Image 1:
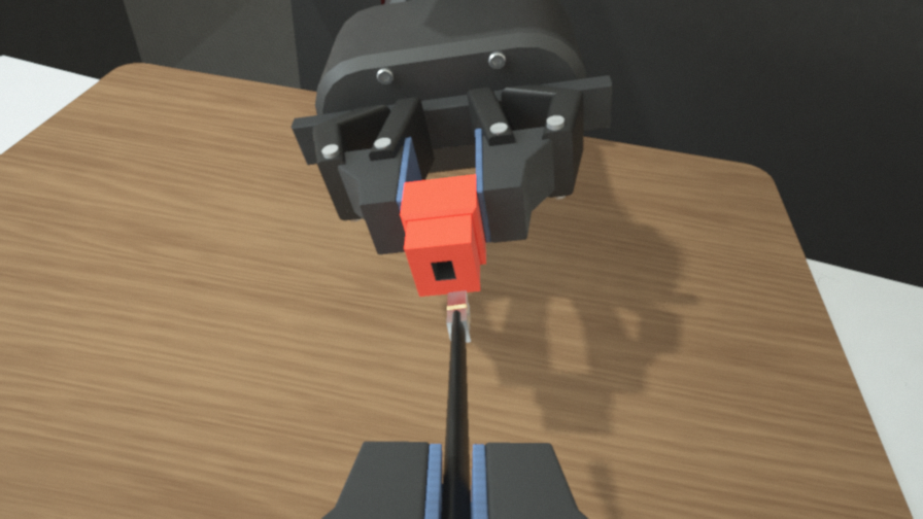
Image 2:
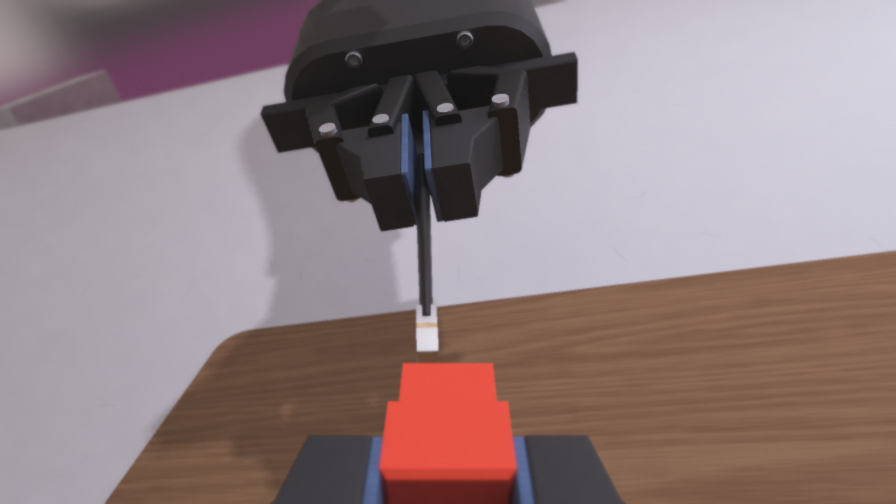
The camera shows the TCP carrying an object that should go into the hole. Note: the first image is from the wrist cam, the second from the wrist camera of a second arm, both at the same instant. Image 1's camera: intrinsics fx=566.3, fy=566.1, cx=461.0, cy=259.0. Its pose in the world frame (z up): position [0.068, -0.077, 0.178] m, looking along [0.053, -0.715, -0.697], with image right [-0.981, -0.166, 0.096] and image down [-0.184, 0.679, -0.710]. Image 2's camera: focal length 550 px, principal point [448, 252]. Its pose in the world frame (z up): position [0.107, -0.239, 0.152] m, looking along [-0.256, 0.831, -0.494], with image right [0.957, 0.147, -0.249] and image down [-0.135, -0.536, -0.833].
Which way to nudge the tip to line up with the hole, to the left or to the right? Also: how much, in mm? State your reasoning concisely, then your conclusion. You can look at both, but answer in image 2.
Tip at [427, 359], hole at [447, 399]
Gap along the axis ≈ 10.4 mm
Pushed straight in, it lands at [425, 397]
Its miss has a component of 22.1 px to the left
Scale that way ≈ 5.55 px/mm
Offset = 22.1 / 5.55 = 4.0 mm
Answer: right, 4.0 mm

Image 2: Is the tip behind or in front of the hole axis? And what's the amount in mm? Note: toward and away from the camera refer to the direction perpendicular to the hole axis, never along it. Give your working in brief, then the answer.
Image 2: tip at [427, 359], hole at [447, 399]
Image 1: tip at [459, 301], hole at [443, 271]
Let g be the gap along the axis, d the offset away from image 2's camera, and s the offset to the right in image 2
s ≈ -4.0 mm
In image 2 it looks 7.7 mm out along the axis: 0.7 g - 0.72 d - 0.02 s = 7.7
In image 1 it looks 6.7 mm out along the axis: 0.73 g + 0.66 d + 0.16 s = 6.7
Solving: g = 10.4 mm, d = -0.4 mm
Answer: in front, 0.4 mm

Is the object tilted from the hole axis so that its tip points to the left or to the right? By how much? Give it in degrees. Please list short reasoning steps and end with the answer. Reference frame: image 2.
Tip at [427, 359]
50 mm back along its center line: [422, 197]
If it were straight, that would be at [433, 239]
The difference has a component of 10.9 px to the left
At about 3.73 px/mm, that's 10.9 / 3.73 = 2.9 mm
Its tail end leans asin(2.9 / 50) = 3° that way, so its tip points to the right
Answer: right, 3 degrees

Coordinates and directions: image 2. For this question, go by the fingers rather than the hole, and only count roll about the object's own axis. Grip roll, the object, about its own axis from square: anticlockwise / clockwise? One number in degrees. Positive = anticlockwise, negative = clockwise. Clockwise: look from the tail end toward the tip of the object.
10

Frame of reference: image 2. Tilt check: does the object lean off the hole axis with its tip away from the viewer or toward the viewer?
away

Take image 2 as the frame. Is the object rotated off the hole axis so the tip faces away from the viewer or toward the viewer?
away
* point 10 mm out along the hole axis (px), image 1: [442, 303]
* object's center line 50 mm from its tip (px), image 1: [456, 490]
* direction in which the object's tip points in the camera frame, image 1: [0.00, -0.50, 0.87]
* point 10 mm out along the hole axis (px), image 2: [447, 362]
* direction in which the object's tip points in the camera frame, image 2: [0.05, 0.71, -0.71]
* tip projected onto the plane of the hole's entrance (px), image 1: [459, 267]

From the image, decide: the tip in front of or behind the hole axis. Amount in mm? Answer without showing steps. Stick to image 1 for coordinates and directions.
in front, 1.3 mm
